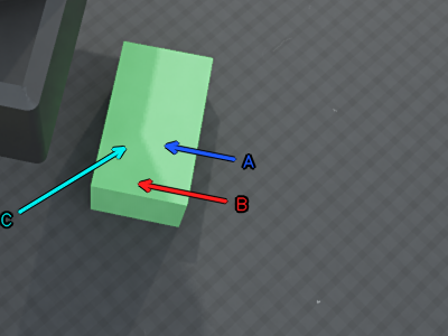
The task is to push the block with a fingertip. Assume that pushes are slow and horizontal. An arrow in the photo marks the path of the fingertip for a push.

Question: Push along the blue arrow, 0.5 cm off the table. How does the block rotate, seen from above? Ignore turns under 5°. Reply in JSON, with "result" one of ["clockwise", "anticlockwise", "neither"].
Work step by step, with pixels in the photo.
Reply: The push goes from (233, 159) to (167, 145).
In the photo, it goes mostly left.
The center of mass is at (151, 134). Projected to the push's height, it's at (149, 143).
The push's line passes through the center of mass.
Pushing left, through the center of mass, slides it with almost no turn.
Answer: {"result": "neither"}
